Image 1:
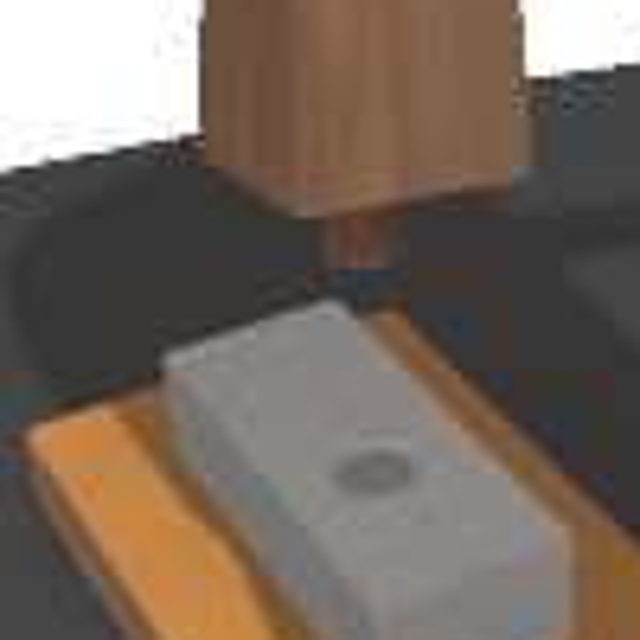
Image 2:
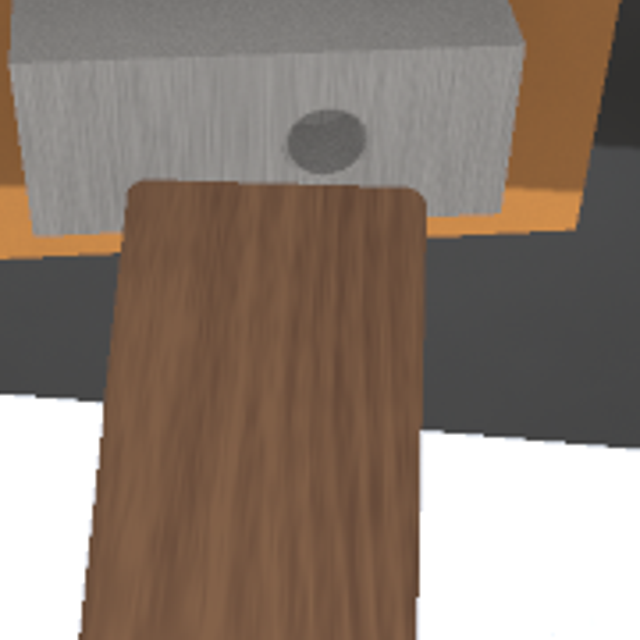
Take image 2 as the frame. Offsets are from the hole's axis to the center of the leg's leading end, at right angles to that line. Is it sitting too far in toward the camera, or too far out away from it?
Too far in toward the camera
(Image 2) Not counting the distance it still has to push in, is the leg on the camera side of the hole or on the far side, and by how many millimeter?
On the camera side, 6.1 mm.
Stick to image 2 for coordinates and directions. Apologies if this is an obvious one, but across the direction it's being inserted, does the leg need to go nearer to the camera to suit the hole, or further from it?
further
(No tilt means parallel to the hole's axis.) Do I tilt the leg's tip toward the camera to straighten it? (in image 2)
Yes.
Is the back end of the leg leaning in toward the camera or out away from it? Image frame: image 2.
toward
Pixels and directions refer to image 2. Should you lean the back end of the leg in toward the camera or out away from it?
away
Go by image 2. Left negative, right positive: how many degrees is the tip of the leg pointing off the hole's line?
7°
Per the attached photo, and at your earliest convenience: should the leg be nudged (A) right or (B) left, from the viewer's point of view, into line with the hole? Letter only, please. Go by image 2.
A
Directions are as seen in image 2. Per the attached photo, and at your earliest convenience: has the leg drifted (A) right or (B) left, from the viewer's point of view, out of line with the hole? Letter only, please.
B
